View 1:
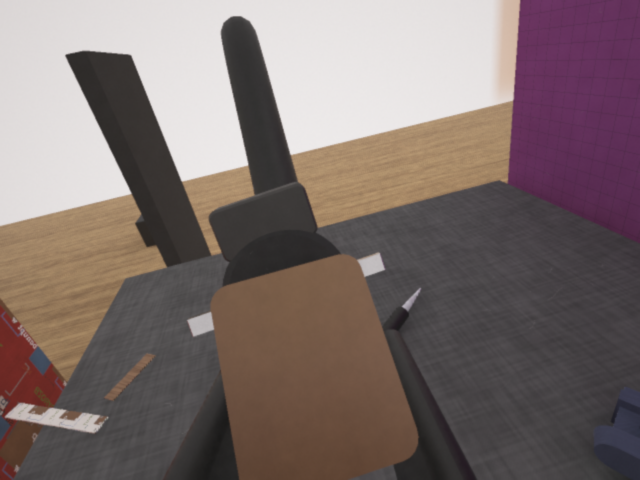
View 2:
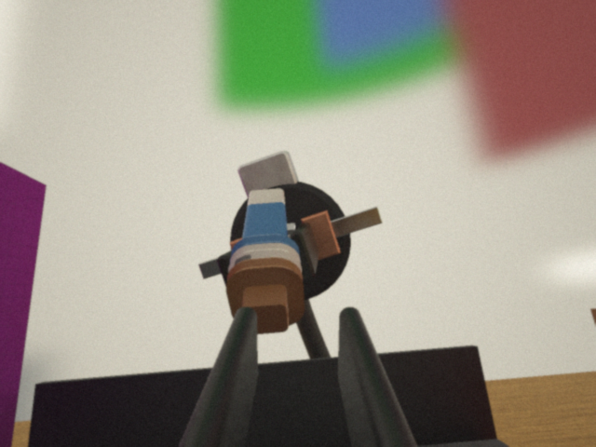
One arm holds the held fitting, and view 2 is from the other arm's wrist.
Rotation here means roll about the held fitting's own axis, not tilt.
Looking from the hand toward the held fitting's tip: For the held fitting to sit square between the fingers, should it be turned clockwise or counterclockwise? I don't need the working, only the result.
clockwise

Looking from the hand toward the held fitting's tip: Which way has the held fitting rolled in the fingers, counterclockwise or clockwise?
counterclockwise

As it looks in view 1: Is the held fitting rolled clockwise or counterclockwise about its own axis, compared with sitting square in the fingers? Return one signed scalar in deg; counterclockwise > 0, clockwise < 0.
16

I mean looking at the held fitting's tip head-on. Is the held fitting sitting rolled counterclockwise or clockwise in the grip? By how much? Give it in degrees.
clockwise, 16 degrees
